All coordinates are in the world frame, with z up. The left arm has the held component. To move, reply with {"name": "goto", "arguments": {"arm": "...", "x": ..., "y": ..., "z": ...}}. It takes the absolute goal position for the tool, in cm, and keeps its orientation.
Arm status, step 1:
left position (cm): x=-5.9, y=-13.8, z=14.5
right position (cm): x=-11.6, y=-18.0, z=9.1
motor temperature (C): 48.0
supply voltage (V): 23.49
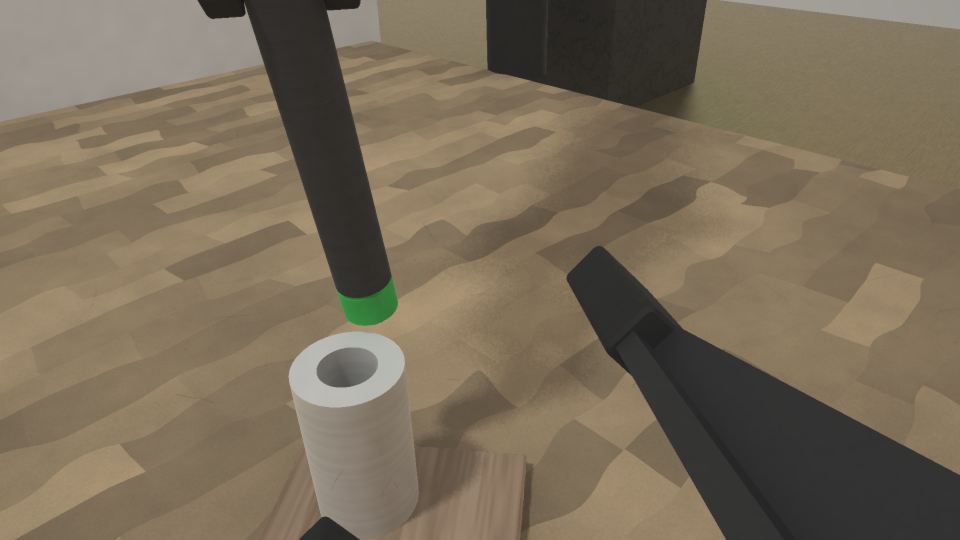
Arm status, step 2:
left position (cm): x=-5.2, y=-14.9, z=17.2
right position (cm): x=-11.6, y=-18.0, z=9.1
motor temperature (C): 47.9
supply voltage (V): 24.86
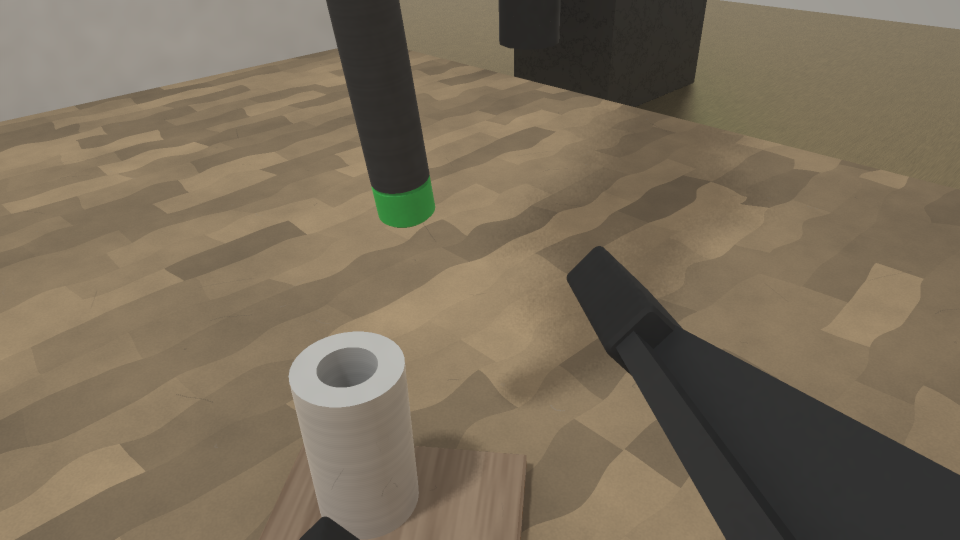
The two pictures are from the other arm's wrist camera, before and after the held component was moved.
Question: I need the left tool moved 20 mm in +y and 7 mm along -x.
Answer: {"name": "goto", "arguments": {"arm": "left", "x": -5.9, "y": -12.9, "z": 17.2}}
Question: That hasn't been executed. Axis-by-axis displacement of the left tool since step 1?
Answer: x=0.7, y=-1.1, z=2.7
